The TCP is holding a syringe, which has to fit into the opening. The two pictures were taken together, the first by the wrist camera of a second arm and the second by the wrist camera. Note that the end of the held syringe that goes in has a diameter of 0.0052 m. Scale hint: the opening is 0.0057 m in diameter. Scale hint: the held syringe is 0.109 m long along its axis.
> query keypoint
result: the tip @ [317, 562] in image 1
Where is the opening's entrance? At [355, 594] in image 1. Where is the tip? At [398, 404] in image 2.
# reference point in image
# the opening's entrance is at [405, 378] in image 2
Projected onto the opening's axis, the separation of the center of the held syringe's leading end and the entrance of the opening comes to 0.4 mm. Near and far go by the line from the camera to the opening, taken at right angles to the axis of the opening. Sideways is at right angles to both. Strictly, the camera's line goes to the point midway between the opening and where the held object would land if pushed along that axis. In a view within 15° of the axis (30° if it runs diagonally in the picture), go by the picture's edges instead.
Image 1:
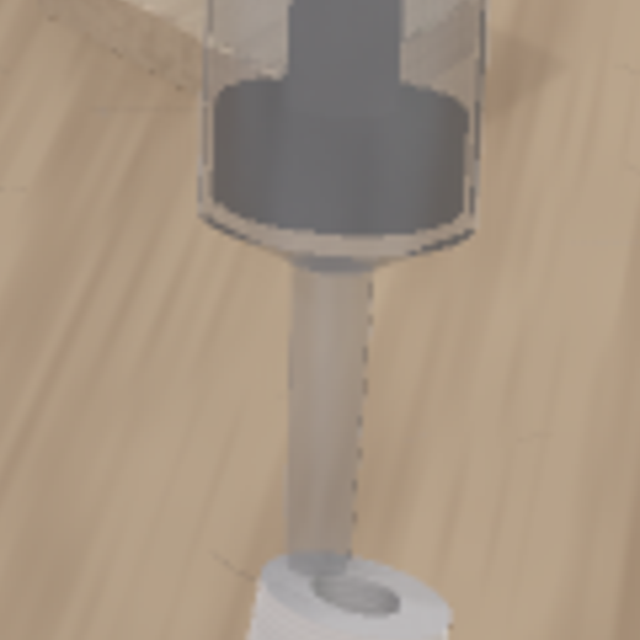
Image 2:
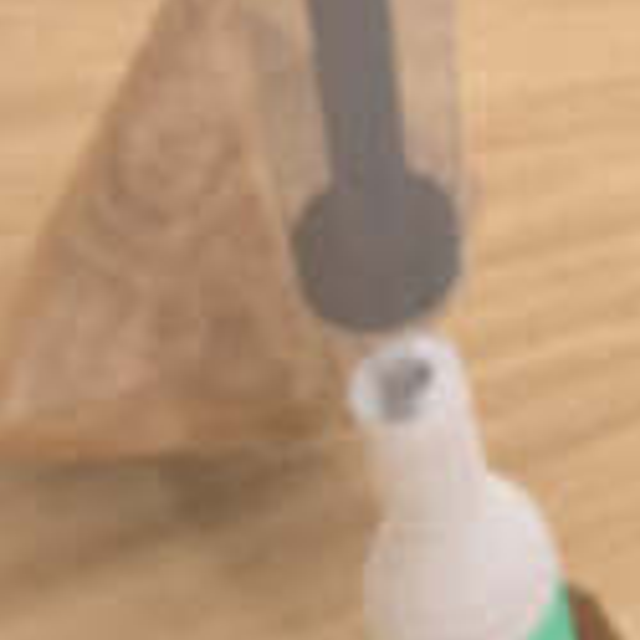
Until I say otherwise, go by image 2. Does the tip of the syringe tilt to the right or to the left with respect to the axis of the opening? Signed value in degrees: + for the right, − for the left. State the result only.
-5

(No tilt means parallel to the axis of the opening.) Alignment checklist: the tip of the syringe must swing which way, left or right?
right
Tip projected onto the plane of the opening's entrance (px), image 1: [316, 568]

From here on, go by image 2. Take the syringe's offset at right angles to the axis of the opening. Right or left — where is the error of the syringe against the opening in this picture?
Left

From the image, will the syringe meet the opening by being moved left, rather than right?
No
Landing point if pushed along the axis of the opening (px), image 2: [399, 406]

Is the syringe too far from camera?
No

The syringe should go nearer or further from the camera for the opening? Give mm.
Further, 3.4 mm.

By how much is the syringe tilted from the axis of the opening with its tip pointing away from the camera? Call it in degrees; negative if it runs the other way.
+7
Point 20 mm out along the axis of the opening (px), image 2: [371, 254]
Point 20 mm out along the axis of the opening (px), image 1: [418, 287]
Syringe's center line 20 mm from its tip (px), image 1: [333, 258]
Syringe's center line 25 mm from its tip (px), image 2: [380, 259]
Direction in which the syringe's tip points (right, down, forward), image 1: [-0.02, 0.98, 0.18]
